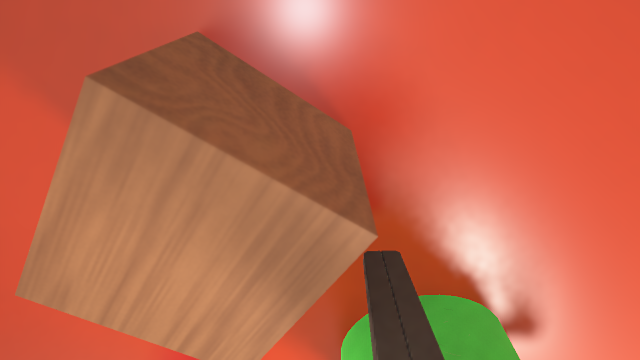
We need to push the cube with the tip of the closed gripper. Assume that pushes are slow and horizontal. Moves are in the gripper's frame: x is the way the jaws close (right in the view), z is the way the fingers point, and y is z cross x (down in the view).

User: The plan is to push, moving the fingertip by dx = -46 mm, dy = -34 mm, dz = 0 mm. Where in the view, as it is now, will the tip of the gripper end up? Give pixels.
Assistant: (246, 179)

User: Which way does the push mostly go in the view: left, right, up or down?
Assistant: left

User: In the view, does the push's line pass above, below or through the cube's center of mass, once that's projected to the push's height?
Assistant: Through it

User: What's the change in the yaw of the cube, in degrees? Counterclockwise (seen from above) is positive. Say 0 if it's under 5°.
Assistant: 0
